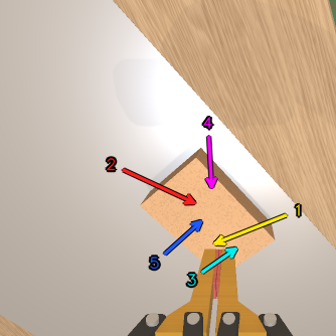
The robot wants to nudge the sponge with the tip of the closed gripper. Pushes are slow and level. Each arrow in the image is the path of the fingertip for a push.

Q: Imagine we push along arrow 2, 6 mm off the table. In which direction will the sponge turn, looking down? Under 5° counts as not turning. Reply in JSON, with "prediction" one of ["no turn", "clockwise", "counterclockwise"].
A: {"prediction": "no turn"}
